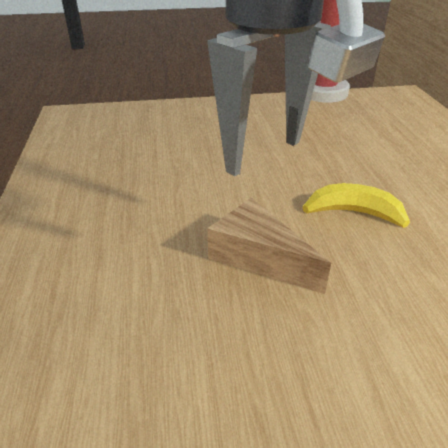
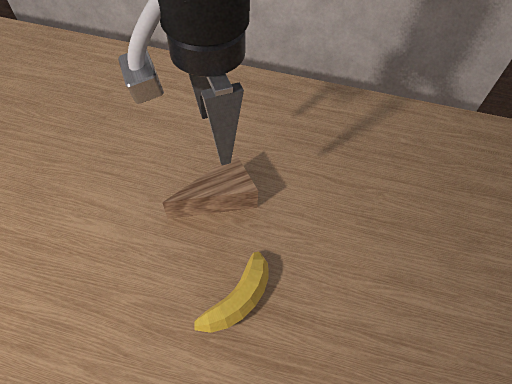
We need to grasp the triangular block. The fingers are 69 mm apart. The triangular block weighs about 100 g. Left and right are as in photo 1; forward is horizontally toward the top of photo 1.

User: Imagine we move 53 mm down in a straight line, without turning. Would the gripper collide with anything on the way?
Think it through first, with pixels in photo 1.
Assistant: Path of the gripper's tip: (264, 157) to (261, 207)
Height above the table: 120 mm to 67 mm
Nothing is in the way.
Answer: No
